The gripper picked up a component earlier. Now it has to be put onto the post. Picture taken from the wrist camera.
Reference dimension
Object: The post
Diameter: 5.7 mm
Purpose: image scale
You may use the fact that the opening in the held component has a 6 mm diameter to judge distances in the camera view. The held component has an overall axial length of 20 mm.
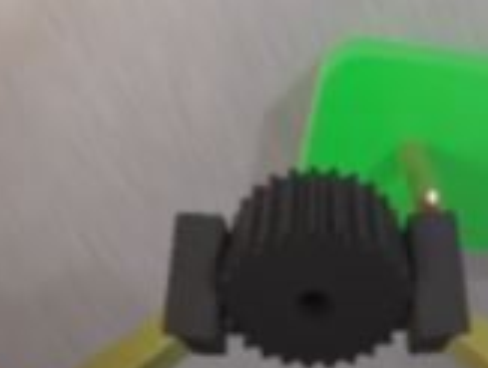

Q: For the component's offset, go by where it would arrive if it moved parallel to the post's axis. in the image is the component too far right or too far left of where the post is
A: too far left
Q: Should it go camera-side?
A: No.
